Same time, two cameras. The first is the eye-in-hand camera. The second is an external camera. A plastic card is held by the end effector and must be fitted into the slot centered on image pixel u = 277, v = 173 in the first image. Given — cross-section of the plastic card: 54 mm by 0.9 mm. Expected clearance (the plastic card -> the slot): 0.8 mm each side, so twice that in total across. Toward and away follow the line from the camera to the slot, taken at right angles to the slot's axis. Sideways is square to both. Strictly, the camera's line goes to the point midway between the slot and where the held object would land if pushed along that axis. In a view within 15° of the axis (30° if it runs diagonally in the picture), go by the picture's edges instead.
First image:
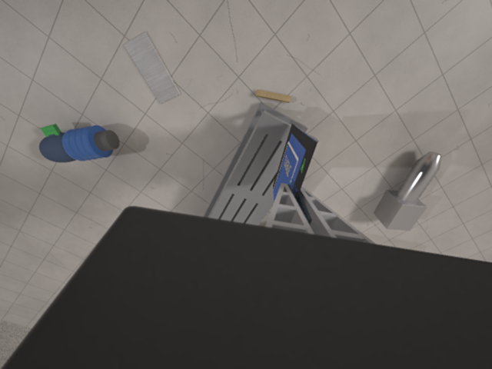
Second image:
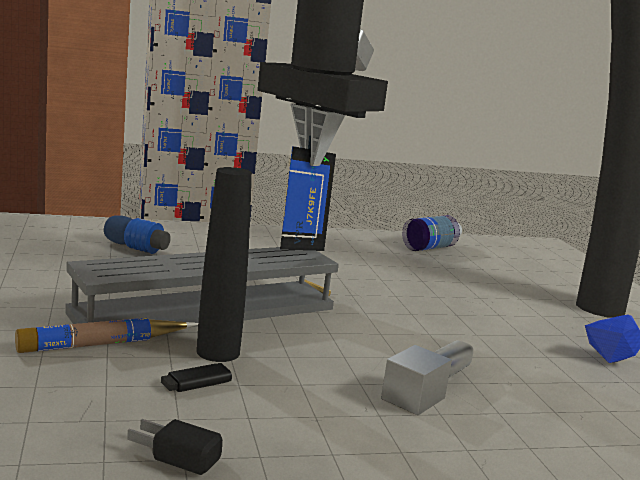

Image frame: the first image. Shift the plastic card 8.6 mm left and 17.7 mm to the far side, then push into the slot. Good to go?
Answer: No. Swing the plastic card's back end 13° to the far side, pivoting on its tip. Turn it 14° clockwise, as seen from its back end. Then make that move, and guide it straight in.
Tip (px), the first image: (282, 156)
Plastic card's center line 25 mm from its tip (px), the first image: (284, 164)
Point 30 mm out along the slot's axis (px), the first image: (282, 191)
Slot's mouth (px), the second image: (287, 261)
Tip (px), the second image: (302, 250)
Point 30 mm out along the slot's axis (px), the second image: (291, 227)
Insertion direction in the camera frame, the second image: [-0.12, 0.95, 0.28]
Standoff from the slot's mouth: 6.2 mm
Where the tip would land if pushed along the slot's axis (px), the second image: (301, 256)
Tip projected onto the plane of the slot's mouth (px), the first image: (281, 153)
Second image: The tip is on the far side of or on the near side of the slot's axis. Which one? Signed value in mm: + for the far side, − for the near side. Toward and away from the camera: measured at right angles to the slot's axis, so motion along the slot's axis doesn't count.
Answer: 15.9
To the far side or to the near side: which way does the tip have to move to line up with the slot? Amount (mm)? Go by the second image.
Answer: Near side, 15.9 mm
